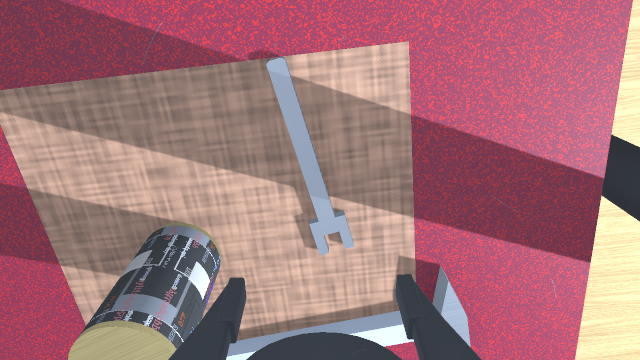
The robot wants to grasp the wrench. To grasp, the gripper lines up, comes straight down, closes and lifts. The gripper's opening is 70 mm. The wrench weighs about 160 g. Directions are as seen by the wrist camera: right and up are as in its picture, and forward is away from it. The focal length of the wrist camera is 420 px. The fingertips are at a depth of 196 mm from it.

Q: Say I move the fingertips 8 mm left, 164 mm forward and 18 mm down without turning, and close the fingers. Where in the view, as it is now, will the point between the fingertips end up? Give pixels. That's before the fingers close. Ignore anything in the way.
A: (310, 258)

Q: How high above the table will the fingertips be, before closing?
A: 6 mm

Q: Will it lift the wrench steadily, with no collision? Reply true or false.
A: false

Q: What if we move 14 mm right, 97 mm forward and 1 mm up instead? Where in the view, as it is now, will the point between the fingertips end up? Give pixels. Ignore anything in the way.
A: (340, 250)

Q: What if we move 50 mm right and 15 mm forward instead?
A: (421, 279)

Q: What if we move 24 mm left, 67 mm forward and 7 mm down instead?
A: (281, 270)

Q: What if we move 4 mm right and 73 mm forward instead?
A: (326, 257)

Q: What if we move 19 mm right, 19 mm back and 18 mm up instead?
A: (366, 253)

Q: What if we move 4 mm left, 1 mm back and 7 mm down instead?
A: (312, 301)

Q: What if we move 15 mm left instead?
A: (289, 286)
